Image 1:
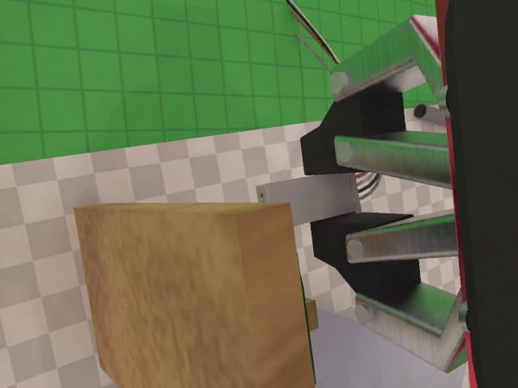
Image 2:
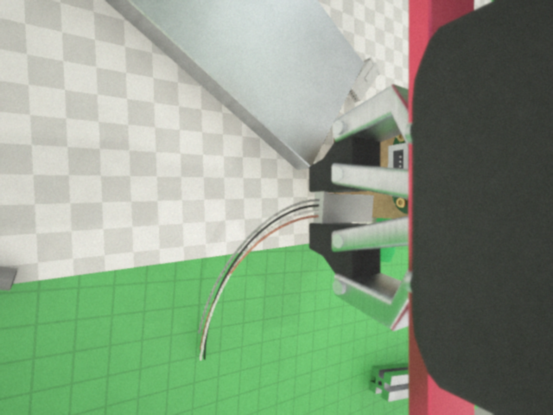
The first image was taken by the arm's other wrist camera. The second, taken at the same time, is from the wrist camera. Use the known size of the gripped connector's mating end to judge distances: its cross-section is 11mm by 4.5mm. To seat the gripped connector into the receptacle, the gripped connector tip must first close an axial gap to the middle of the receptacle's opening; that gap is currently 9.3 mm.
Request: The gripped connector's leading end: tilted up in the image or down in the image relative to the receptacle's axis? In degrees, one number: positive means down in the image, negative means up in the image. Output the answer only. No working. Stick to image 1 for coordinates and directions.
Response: 0

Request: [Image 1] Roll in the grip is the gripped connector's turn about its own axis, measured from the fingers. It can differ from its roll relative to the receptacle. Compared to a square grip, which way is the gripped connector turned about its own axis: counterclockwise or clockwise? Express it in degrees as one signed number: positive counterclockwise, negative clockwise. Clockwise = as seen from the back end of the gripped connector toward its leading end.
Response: -5

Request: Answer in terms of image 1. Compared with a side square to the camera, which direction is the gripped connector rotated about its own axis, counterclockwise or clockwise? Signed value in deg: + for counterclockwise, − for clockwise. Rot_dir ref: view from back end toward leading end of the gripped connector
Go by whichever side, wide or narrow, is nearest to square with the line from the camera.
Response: 3

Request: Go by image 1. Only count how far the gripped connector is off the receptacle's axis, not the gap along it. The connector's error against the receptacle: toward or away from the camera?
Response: Away

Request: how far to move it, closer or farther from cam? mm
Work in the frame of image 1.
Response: closer, 2.7 mm
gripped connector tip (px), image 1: x=264, y=208
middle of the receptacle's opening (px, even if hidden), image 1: x=260, y=304
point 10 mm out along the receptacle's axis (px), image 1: x=297, y=291
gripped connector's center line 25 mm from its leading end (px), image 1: x=341, y=191
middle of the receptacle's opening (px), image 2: x=398, y=163
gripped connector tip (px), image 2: x=368, y=208
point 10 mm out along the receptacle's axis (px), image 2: x=383, y=161
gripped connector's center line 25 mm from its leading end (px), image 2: x=325, y=208
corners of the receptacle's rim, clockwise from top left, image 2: x=393, y=150, x=403, y=149, x=403, y=177, x=392, y=177
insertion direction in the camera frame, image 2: [0.83, 0.00, 0.56]
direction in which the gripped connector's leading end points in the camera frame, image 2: [0.83, 0.00, 0.56]
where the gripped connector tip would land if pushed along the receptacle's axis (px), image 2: x=382, y=208
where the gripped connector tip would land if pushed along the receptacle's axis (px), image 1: x=229, y=215

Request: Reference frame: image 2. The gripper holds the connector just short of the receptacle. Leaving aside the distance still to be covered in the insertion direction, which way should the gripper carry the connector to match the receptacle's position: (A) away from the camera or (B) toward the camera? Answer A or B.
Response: B

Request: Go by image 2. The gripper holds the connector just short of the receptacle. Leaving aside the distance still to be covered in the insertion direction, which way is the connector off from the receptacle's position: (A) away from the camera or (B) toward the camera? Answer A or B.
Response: A
